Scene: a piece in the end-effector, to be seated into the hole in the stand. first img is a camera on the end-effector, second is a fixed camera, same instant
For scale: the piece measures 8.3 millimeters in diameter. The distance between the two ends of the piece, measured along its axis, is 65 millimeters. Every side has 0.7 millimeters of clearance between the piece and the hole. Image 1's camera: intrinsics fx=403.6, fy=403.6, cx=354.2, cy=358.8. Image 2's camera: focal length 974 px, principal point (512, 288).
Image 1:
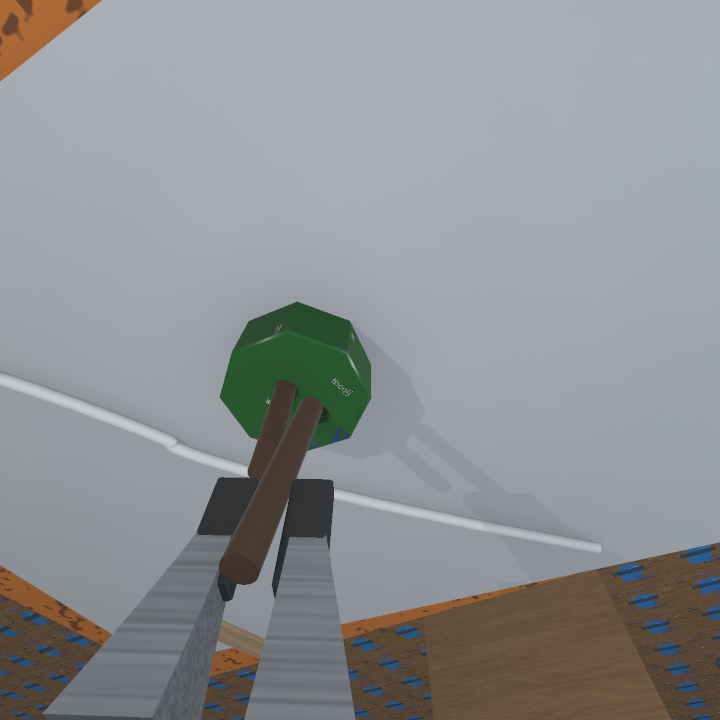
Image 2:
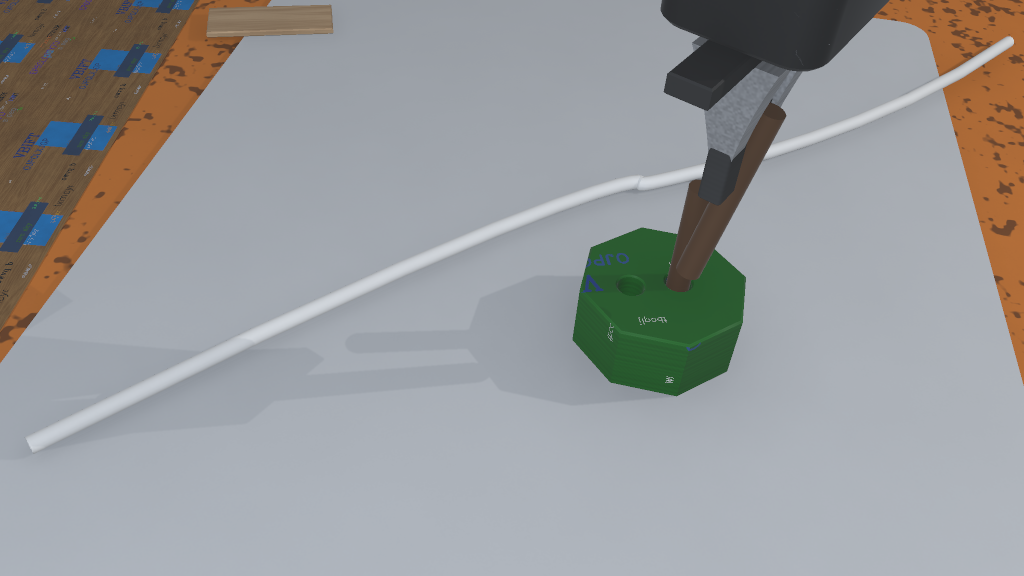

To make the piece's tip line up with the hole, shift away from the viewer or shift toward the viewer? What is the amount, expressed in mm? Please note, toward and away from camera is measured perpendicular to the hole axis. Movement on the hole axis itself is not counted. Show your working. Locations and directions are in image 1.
Image 1: tip at (310, 407), hole at (317, 415)
Image 2: tip at (688, 270), hole at (631, 285)
Let g be the gap along the axis, d the offset away from image 1's camera, and s the offset to the right in image 1
s ≈ -3.1 mm
In image 1 it looks -2.2 mm out along the axis: 0.65 g + 0.76 d + 0.01 s = -2.2
In image 2 it looks 17.2 mm across the axis (right is positive): -0.83 d - 0.56 s = 17.2
Solving: g = 18.4 mm, d = -18.6 mm
So: 18.6 mm away

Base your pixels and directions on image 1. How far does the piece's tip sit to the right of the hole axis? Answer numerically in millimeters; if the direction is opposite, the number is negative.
-3.1

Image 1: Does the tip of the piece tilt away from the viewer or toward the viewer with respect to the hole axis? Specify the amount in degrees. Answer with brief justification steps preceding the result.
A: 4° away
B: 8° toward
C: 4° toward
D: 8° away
Tip at (310, 407)
50 mm back along its center line: (263, 515)
If it were straight, that would be at (285, 540)
The difference has a component of 18.4 px toward the viewer
At about 2.61 px/mm, that's 18.4 / 2.61 = 7.0 mm
Its back end leans asin(7.0 / 50) = 8° that way, so its tip points away from the viewer
So: D

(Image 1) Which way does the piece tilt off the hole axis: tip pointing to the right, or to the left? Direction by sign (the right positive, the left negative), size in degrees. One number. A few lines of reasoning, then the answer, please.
Tip at (310, 407)
50 mm back along its center line: (263, 515)
If it were straight, that would be at (285, 540)
The difference has a component of 26.1 px to the left
At about 4.29 px/mm, that's 26.1 / 4.29 = 6.1 mm
Its back end leans asin(6.1 / 50) = 7° that way, so its tip points to the right
So: 7
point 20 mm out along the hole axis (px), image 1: (312, 451)
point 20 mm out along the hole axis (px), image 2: (639, 242)
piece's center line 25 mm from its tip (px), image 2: (717, 214)
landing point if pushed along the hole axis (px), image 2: (678, 310)
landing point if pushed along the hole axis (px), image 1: (316, 377)
